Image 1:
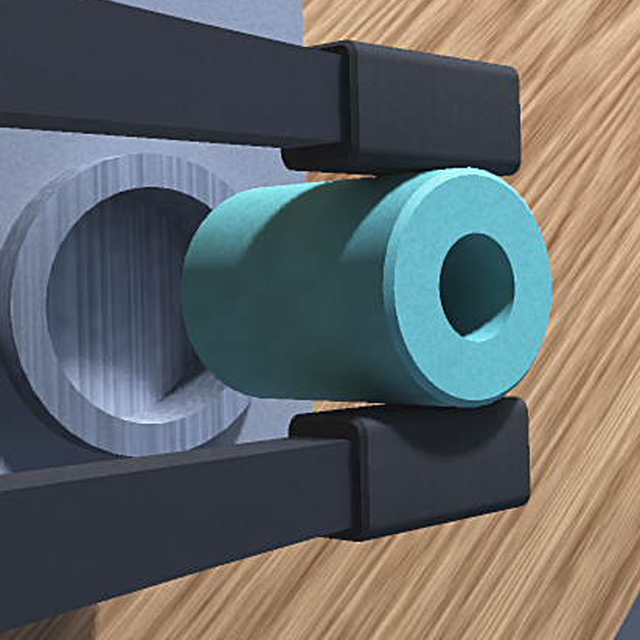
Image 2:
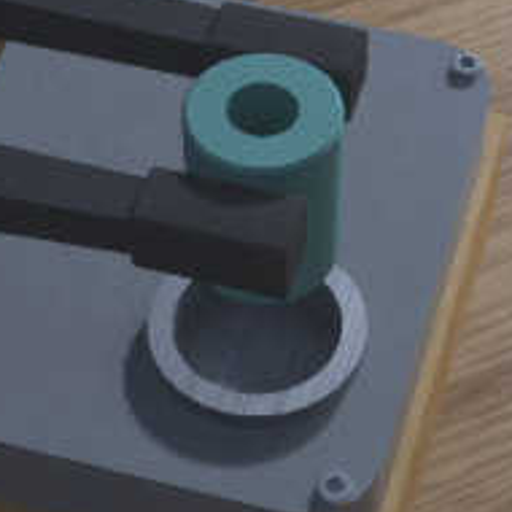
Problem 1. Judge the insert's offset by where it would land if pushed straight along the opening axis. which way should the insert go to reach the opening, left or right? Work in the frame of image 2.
left
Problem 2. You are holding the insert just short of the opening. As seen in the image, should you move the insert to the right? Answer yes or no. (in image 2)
No
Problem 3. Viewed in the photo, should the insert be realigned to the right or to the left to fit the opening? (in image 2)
Left
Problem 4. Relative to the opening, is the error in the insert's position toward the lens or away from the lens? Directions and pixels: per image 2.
Away from the lens
